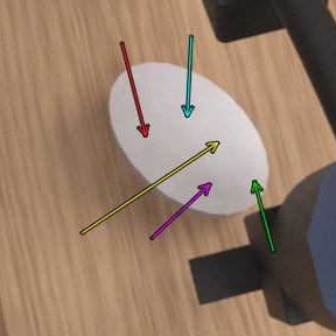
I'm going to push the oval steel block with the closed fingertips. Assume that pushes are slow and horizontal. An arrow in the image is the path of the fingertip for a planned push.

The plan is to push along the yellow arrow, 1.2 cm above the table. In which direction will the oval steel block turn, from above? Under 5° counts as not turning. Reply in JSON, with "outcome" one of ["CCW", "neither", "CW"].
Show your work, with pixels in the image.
The push goes from (82, 233) to (217, 142).
In the image, it goes mostly right.
The center of mass is at (185, 142).
The push's line passes below the center of mass.
Pushing right, below the center of mass, turns it counterclockwise.
Answer: {"outcome": "CCW"}
